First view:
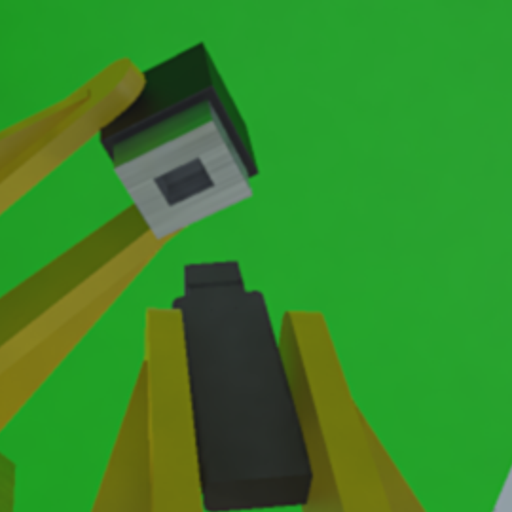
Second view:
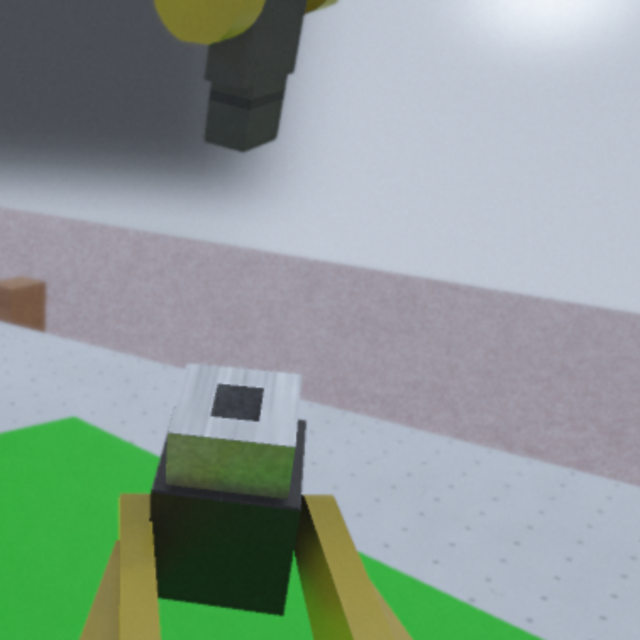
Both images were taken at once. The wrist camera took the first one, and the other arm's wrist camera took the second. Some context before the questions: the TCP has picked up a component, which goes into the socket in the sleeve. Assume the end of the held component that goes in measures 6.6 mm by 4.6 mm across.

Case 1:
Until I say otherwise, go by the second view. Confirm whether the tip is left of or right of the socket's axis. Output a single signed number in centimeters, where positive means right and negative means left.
-0.2

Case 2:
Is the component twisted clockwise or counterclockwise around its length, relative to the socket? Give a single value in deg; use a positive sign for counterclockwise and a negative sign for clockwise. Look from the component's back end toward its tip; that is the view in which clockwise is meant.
-26

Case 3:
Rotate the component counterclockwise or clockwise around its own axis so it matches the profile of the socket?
counterclockwise

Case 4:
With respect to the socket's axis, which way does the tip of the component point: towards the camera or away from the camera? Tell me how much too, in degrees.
towards, 1 deg

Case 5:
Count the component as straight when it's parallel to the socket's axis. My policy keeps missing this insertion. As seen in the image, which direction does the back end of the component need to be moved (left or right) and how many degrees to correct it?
Left, 4 degrees

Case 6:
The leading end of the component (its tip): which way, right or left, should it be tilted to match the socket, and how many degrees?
Right, 4°

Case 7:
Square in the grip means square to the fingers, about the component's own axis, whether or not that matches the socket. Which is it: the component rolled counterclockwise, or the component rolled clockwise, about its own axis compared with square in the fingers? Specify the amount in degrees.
counterclockwise, 4 deg

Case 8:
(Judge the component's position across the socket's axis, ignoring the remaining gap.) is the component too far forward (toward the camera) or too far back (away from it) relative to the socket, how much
too far back, 3 mm

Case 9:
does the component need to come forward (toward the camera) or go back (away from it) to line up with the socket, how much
forward, 3 mm
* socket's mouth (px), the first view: (184, 182)
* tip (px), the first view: (210, 276)
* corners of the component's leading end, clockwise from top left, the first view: (183, 263), (237, 259), (236, 288), (183, 293)
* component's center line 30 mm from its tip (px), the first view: (251, 459)
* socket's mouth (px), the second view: (237, 402)
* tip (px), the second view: (240, 141)
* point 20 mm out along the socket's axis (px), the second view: (254, 235)
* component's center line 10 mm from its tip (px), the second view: (256, 31)
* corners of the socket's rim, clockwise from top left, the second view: (217, 383), (264, 388), (259, 421), (210, 416)
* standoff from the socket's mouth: 2.9 cm
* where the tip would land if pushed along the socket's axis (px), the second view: (220, 389)
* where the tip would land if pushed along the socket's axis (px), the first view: (191, 163)

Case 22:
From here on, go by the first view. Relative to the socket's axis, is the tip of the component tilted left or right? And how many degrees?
left, 2 deg
